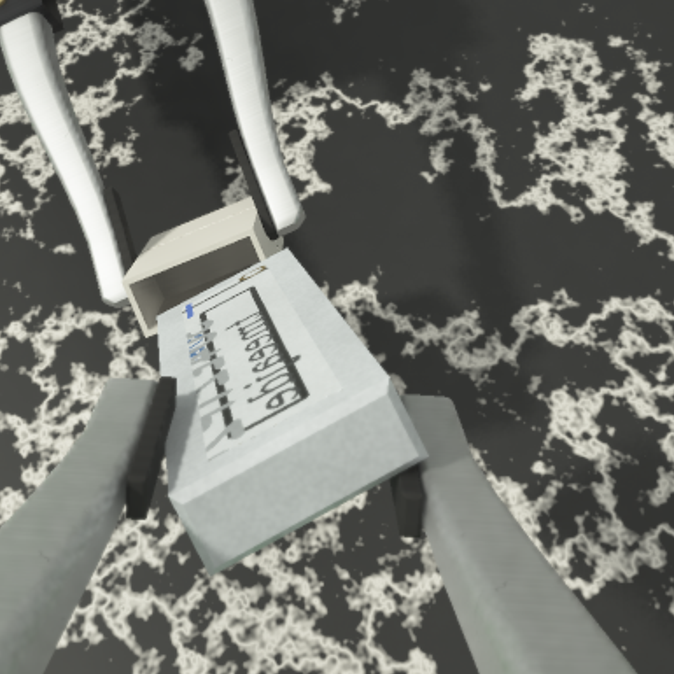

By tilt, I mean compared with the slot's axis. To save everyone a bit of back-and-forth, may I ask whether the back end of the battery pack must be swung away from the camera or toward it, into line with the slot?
Away

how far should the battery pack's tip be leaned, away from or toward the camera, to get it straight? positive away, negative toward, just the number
-7.0°

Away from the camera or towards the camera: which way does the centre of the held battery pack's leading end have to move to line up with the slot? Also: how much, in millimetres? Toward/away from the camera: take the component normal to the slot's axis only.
away, 6.1 mm

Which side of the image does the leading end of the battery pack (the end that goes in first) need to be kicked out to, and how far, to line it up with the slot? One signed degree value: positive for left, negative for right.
-8.0°

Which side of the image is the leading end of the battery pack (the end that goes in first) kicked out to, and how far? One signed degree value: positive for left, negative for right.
8.0°

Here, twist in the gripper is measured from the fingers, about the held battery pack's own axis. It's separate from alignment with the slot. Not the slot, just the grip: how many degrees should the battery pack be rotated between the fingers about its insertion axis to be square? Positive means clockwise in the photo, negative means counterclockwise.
29.2°

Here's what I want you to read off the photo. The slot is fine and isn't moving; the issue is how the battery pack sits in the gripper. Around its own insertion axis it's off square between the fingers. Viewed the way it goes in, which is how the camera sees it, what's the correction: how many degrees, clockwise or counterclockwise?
29.2 degrees clockwise

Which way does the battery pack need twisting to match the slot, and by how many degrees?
Clockwise, 3.5°

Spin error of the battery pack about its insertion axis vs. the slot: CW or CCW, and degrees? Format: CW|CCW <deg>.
CCW 3.5

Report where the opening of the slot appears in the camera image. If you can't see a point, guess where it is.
(198, 283)

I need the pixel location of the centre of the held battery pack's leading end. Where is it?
(234, 304)

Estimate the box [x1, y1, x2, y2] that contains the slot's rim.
[128, 235, 269, 330]

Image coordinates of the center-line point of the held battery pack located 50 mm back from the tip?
(263, 380)

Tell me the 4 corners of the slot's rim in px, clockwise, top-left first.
(128, 284), (249, 235), (269, 282), (148, 330)

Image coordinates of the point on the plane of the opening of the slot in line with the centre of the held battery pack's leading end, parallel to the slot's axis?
(243, 270)

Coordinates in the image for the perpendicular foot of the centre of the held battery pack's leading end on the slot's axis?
(184, 318)

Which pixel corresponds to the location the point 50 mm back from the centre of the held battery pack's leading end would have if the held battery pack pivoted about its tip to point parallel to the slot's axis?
(206, 402)
